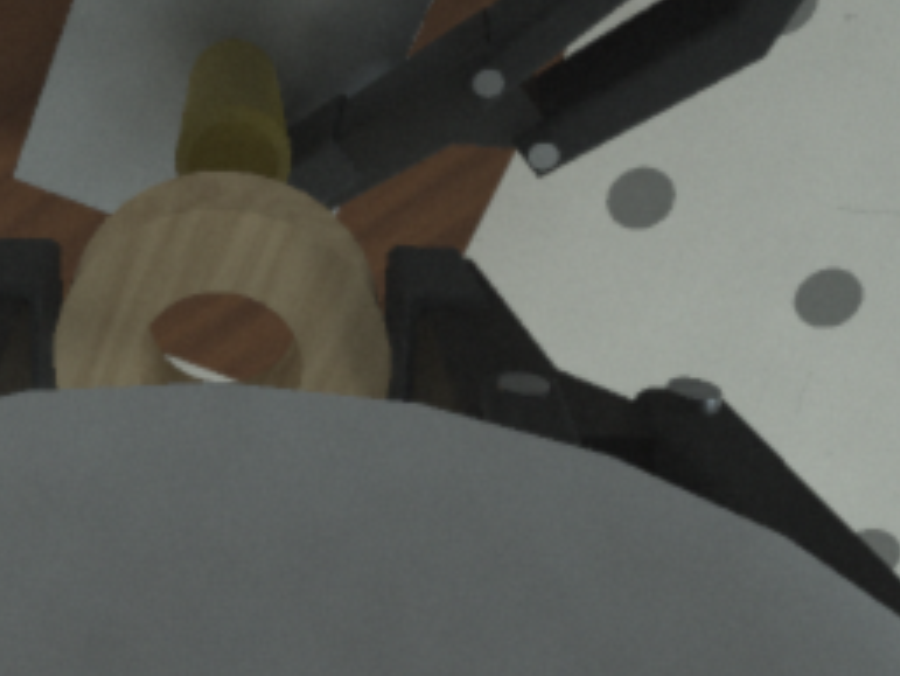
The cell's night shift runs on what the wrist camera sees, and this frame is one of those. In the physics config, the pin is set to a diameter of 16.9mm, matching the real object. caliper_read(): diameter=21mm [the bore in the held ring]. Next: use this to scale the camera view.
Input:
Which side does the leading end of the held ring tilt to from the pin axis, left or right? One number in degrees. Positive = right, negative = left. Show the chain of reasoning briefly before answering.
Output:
Leading end at (222, 315)
10 mm back along its center line: (220, 348)
If it were straight, that would be at (221, 346)
The difference has a component of 1.3 px left
At about 7.64 px/mm, that's 1.3 / 7.64 = 0.2 mm
Its back end leans asin(0.2 / 10) = 1° that way, so its leading end points right
=> 1
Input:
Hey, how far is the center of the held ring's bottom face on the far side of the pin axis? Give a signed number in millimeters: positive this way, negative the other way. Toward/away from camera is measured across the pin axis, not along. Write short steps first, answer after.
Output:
Leading end at (222, 315), pin at (232, 164)
Gap along the axis ≈ 10.9 mm
Pushed straight on, it lands at (223, 285)
Its miss has a component of 121.3 px away from the camera
Scale that way ≈ 6.45 px/mm
Offset = 121.3 / 6.45 = 18.8 mm
=> 18.8
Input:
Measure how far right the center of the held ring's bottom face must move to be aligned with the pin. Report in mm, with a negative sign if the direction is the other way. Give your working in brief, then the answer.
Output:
Leading end at (222, 315), pin at (232, 164)
Gap along the axis ≈ 10.9 mm
Pushed straight on, it lands at (223, 285)
Its miss has a component of 7.1 px left
Scale that way ≈ 6.85 px/mm
Offset = 7.1 / 6.85 = 1.0 mm
=> 1.0
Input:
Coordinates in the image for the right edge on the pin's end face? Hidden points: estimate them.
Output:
(277, 165)
